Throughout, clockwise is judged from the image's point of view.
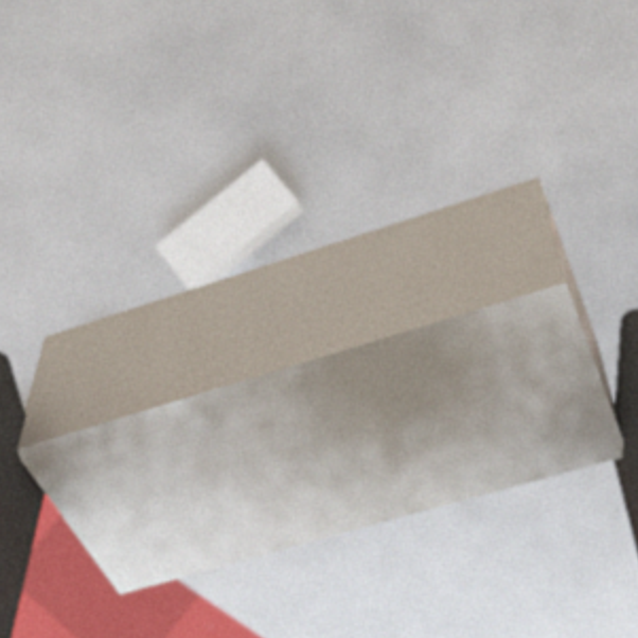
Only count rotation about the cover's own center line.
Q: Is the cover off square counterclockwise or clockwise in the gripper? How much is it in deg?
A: counterclockwise, 17.0°
